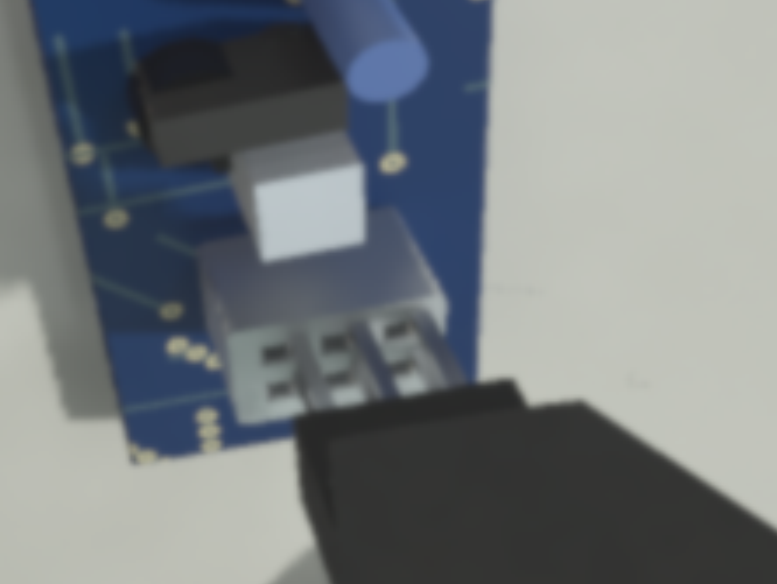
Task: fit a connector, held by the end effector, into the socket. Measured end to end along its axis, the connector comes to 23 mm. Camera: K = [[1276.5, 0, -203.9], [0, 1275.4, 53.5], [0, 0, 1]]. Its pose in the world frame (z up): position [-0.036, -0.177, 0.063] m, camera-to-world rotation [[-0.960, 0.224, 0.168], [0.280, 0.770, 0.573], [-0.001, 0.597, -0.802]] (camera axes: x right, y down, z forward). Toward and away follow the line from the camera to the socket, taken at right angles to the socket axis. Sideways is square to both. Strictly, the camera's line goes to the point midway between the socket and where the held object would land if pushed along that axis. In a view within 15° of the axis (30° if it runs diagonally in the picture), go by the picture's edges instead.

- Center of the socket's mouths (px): (337, 362)
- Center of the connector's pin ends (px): (358, 346)
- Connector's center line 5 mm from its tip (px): (390, 415)
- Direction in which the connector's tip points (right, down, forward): [0.00, -0.60, 0.80]
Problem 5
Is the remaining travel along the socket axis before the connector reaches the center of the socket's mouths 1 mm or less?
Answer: Yes
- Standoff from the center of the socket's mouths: 0.1 mm
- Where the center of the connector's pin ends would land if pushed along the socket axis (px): (358, 344)
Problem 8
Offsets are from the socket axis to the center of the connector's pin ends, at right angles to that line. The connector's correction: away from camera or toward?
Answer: Away from the camera.
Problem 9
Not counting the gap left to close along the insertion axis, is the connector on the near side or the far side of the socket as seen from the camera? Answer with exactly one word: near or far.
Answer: near
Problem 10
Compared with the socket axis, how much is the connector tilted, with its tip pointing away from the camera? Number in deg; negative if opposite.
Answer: 0
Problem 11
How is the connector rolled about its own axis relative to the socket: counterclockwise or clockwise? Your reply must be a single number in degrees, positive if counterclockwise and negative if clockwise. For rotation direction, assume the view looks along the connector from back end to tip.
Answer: 0
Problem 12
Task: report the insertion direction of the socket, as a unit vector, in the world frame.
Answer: [0.00, 0.00, -1.00]
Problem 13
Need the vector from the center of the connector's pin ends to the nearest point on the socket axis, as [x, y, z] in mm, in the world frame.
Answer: [1.2, 1.4, 0.0]
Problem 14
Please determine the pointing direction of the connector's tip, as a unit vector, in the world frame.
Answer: [0.00, 0.00, -1.00]
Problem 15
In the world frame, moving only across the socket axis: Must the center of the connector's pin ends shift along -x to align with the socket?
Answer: No
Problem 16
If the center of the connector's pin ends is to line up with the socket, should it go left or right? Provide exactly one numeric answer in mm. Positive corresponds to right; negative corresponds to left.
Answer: -1.5
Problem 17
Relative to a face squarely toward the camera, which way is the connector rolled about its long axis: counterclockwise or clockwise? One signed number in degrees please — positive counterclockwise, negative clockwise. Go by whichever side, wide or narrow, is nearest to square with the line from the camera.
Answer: -13
